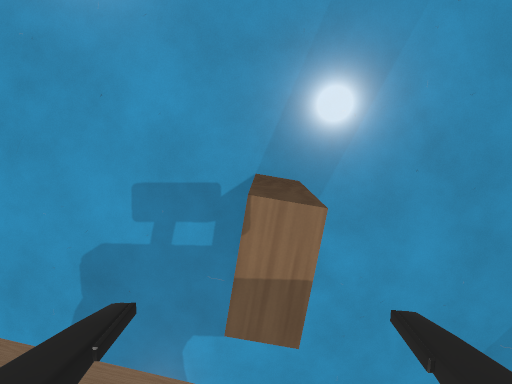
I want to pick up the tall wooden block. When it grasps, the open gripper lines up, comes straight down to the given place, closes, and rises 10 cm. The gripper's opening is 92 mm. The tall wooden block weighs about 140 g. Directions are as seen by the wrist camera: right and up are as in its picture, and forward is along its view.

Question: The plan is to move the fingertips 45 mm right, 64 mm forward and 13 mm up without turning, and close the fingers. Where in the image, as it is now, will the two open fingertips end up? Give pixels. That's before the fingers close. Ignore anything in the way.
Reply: (258, 243) and (419, 247)

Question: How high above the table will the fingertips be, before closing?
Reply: 62 mm

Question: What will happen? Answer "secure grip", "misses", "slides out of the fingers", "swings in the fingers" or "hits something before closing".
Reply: hits something before closing
